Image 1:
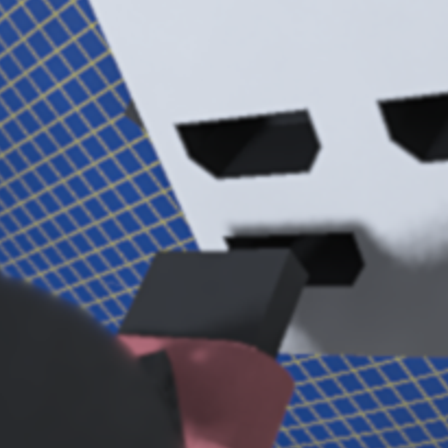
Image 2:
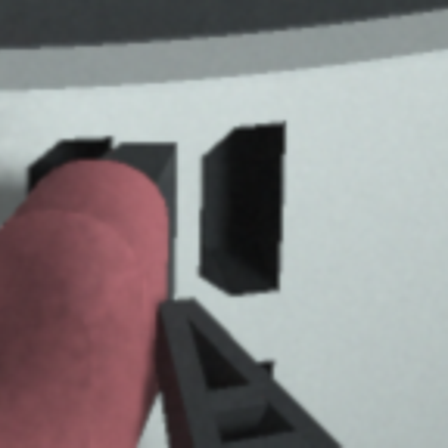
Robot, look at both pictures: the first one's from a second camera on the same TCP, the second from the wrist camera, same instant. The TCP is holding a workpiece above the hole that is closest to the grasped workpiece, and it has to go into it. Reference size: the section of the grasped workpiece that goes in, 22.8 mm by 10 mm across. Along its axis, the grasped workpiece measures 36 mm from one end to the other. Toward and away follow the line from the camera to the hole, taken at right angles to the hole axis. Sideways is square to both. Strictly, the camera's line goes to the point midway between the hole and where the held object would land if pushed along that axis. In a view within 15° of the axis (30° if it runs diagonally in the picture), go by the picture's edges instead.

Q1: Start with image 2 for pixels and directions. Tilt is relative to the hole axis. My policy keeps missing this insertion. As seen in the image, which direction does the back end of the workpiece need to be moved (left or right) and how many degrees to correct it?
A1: Right, 16 degrees

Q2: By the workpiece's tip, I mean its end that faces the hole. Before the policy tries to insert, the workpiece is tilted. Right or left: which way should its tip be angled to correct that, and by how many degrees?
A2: Left, 16 degrees

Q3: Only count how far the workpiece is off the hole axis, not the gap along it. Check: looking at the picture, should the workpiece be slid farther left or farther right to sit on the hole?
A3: Farther left

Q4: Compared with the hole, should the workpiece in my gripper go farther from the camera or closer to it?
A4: It should go farther from the camera.

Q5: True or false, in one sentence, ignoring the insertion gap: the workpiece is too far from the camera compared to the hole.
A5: False, it is not too far from the camera.

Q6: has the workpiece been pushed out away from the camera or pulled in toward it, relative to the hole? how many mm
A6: pulled in toward the camera, 1.7 mm
